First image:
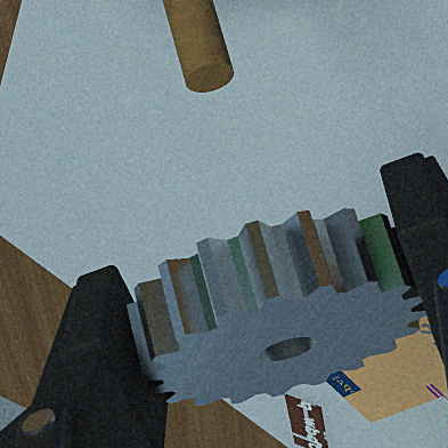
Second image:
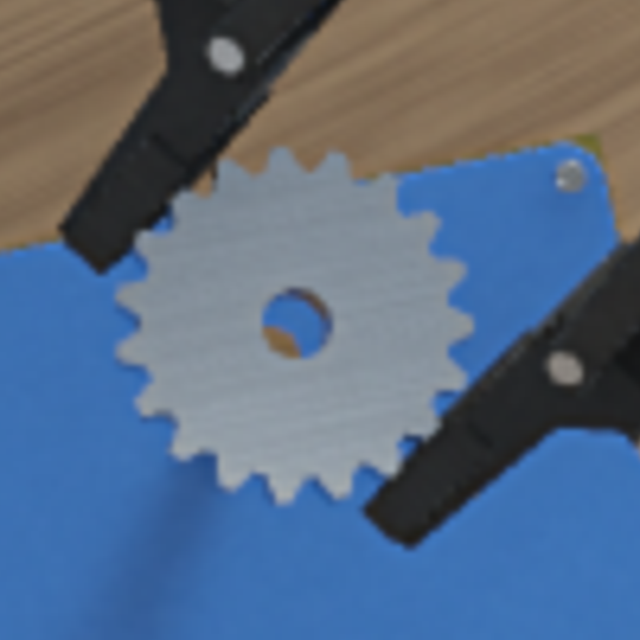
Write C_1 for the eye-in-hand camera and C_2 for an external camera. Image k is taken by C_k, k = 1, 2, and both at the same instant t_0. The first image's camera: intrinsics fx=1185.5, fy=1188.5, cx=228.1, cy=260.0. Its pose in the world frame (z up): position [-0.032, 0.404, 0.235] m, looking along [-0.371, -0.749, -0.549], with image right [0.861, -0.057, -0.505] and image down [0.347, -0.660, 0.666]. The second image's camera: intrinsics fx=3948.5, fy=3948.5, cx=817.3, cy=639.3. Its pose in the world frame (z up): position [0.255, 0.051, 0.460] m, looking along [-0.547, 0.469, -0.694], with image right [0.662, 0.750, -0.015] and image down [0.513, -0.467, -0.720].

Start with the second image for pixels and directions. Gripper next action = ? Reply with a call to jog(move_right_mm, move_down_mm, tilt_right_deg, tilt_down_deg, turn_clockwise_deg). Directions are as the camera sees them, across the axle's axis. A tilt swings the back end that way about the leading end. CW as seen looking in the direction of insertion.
jog(0.0, -0.1, 0, 0, 0)
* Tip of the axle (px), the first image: [209, 78]
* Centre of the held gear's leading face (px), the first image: [268, 280]
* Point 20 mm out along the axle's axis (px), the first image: [238, 178]
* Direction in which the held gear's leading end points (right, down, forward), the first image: [-0.24, -0.88, 0.40]
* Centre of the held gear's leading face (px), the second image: [289, 332]
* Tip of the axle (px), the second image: [269, 356]
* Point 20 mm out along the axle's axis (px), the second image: [279, 344]
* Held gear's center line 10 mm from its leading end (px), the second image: [295, 325]
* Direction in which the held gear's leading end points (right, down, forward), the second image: [-0.21, 0.01, 0.98]
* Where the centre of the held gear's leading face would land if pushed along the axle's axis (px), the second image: [269, 356]
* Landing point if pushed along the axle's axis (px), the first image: [210, 78]

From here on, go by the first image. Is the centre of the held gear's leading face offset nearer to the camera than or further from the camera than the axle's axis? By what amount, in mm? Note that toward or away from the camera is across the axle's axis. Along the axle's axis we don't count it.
0 mm
